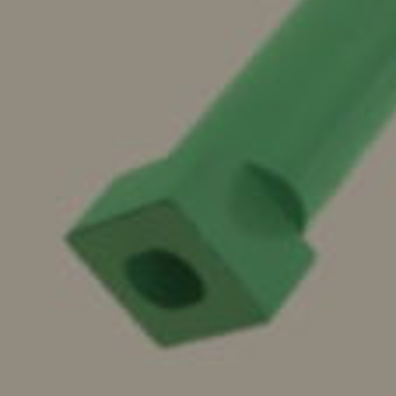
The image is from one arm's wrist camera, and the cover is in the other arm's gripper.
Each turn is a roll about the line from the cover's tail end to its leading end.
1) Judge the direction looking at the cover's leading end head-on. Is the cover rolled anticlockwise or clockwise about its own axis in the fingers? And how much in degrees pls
11° clockwise
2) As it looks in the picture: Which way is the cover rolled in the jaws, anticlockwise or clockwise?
Clockwise
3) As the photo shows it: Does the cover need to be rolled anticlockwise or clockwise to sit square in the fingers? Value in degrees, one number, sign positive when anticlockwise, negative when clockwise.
+11
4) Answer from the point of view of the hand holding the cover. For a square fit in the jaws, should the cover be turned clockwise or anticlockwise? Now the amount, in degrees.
11° clockwise
